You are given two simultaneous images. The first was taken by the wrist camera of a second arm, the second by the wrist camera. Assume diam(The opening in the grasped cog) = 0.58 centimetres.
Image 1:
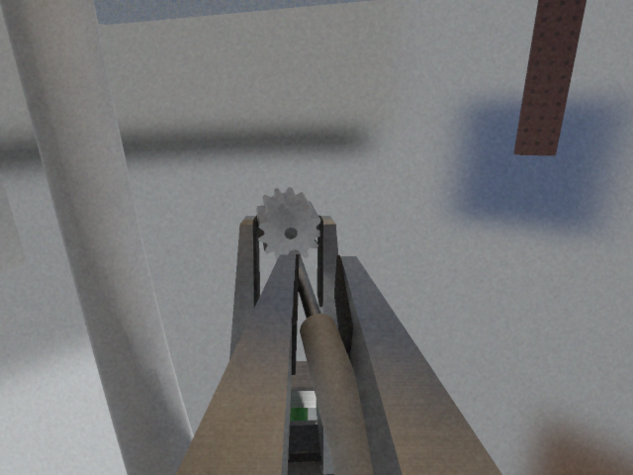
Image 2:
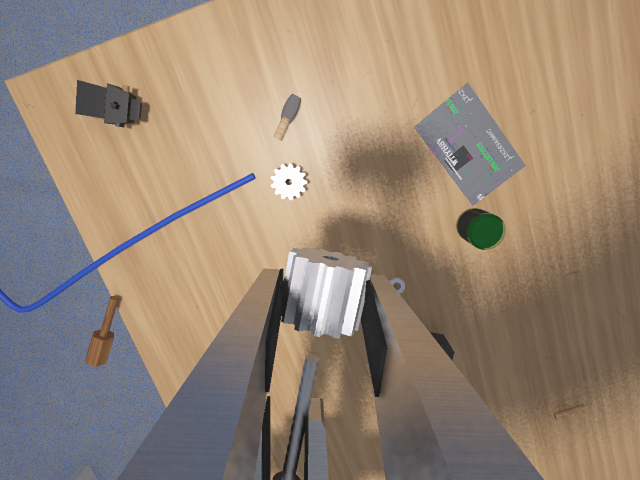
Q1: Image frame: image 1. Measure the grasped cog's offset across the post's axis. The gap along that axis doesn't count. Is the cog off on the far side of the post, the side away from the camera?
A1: No
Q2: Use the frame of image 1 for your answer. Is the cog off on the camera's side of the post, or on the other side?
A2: the camera's side
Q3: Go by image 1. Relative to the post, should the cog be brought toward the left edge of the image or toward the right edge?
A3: It should be brought toward the left edge.
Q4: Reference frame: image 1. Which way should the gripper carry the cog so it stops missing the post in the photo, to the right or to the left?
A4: It should carry it to the left.
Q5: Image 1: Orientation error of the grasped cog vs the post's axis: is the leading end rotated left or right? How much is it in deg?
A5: 0 degrees
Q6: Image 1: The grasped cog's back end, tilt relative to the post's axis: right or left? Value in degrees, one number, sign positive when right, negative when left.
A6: 0
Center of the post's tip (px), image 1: (294, 255)
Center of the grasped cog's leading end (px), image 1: (291, 233)
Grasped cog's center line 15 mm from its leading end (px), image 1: (286, 220)
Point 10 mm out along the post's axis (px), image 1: (290, 244)
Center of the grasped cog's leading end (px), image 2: (318, 320)
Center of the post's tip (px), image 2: (312, 358)
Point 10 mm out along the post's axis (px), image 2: (317, 331)
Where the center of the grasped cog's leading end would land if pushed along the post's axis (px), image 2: (311, 352)
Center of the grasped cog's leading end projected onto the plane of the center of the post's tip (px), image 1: (295, 245)
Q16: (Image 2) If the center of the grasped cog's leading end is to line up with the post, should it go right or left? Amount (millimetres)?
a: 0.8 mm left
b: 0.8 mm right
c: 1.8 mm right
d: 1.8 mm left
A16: b
